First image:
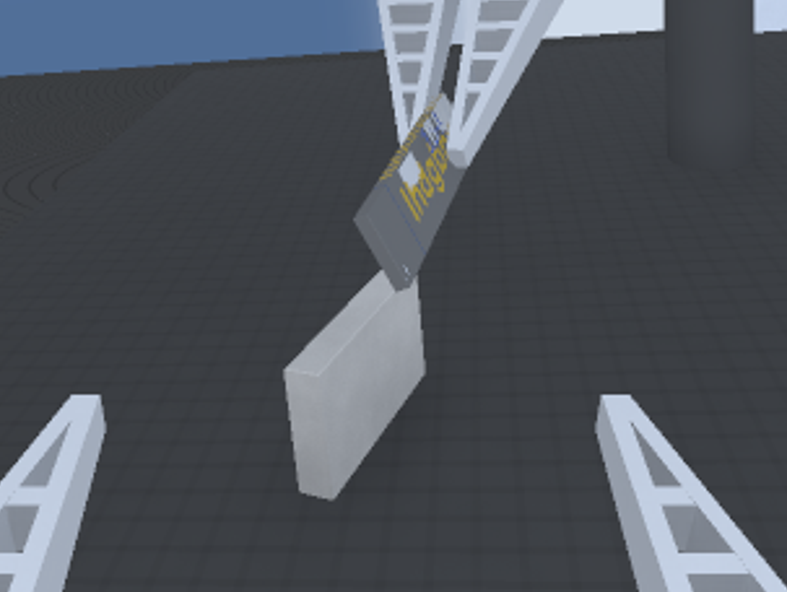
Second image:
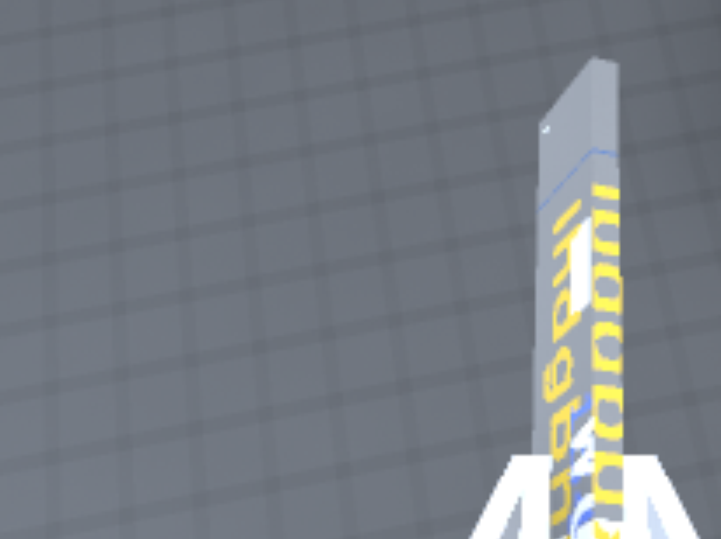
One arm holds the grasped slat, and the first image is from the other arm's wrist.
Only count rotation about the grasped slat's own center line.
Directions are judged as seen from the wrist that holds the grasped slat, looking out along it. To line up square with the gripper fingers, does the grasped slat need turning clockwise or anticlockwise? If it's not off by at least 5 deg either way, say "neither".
Anticlockwise
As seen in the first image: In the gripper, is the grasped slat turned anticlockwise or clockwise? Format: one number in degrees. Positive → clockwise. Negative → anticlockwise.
-23.3
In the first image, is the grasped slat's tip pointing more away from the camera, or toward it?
Toward
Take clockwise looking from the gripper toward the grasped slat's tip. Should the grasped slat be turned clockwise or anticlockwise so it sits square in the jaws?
Anticlockwise
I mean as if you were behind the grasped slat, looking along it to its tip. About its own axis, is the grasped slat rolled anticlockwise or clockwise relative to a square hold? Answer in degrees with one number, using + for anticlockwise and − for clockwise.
-23.3
